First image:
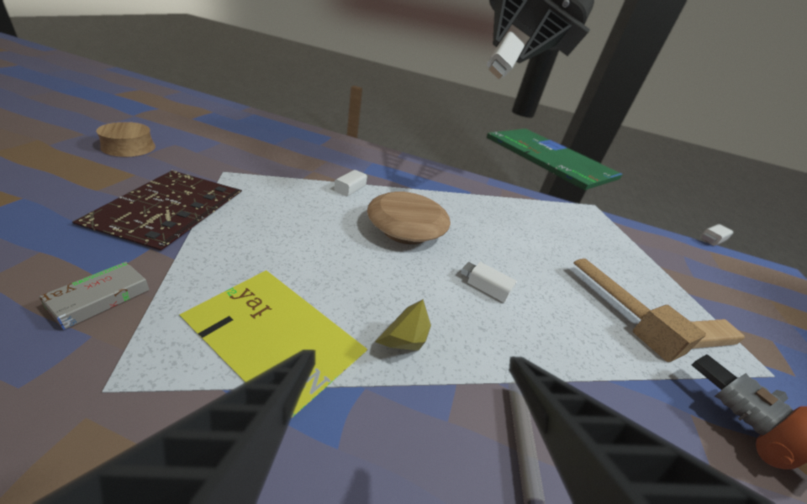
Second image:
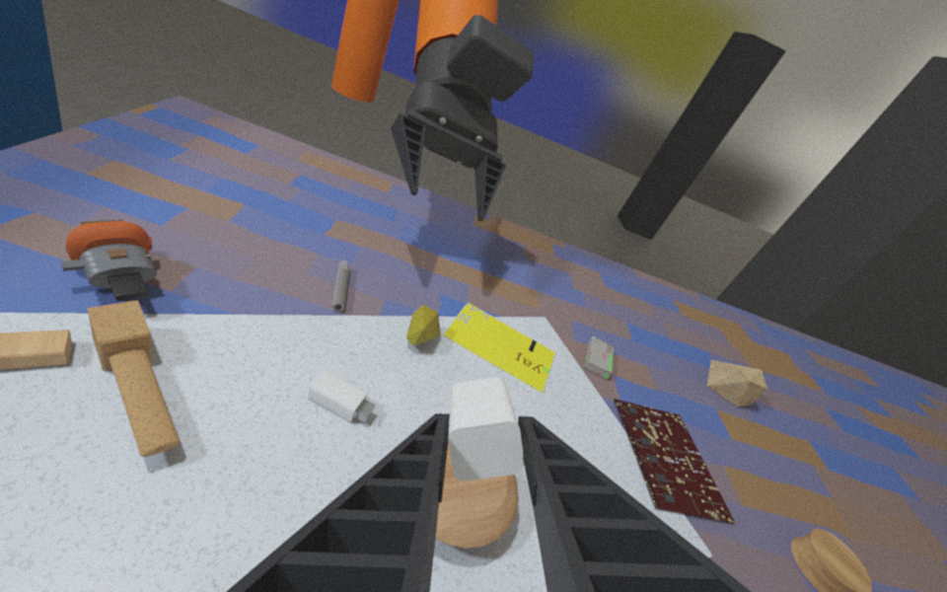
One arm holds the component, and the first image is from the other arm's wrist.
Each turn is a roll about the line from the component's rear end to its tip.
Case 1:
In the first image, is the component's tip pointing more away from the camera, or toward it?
toward

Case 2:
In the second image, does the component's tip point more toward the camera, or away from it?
away

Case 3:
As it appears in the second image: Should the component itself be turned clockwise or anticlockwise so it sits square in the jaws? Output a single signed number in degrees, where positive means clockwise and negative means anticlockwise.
10
